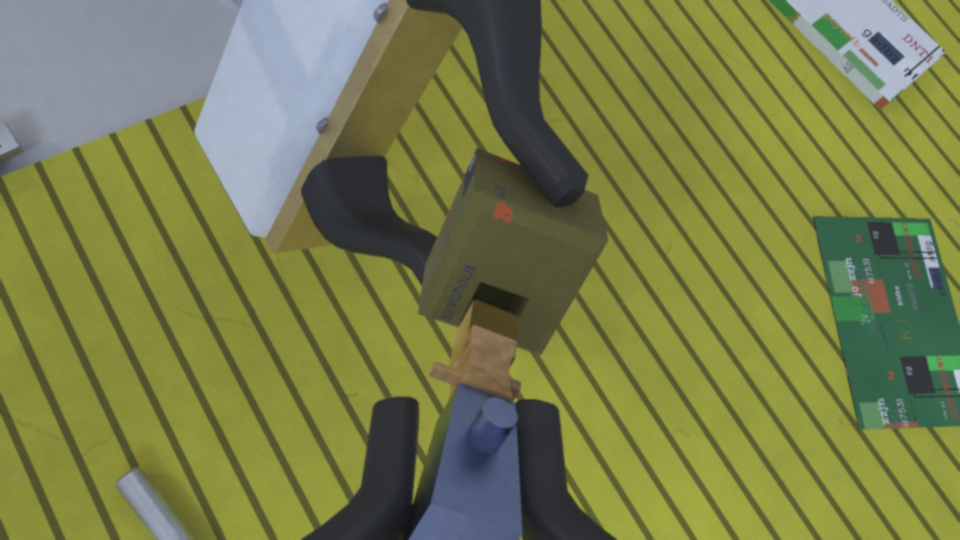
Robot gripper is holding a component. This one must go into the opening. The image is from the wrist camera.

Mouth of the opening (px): [494, 310]
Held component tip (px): [487, 320]
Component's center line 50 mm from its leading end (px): [459, 533]
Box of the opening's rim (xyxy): [460, 281, 529, 337]
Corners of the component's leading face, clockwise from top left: [477, 299], [512, 313], [497, 340], [462, 326]
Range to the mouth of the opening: 15.7 cm
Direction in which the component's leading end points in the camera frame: [0.09, -0.56, 0.83]
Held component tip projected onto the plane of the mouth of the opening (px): [487, 301]
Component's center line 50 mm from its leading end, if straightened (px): [481, 530]

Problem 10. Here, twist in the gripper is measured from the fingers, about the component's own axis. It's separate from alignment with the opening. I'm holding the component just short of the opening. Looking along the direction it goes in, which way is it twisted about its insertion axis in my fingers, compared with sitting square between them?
Clockwise

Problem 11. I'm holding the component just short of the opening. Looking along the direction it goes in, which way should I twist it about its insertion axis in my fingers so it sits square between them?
Counterclockwise

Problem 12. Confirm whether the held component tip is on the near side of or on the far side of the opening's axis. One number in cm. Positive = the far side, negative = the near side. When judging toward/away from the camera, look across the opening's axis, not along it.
-0.21

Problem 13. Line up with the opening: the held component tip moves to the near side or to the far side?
Far side

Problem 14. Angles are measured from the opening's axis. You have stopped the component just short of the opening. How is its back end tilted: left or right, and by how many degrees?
Left, 4°

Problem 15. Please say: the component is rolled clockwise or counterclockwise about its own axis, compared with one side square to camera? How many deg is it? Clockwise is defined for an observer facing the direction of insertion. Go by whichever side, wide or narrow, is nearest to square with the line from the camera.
Clockwise, 17 degrees
